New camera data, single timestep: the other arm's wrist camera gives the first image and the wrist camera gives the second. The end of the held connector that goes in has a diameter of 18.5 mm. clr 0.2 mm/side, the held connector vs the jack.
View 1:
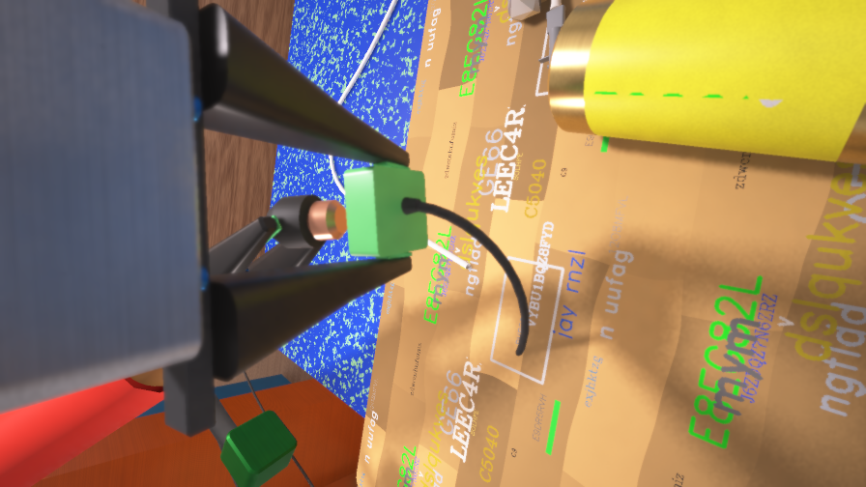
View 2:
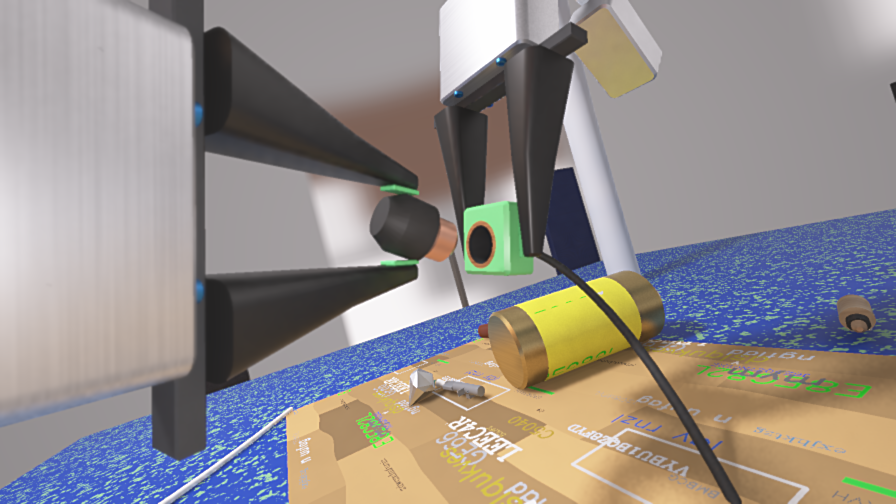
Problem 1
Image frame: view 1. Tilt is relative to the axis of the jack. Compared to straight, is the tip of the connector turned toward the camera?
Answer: No

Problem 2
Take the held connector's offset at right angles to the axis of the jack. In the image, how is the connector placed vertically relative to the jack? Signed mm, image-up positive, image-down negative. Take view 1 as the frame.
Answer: -4.2 mm

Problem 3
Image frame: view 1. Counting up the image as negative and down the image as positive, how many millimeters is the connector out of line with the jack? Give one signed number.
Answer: +4.2 mm
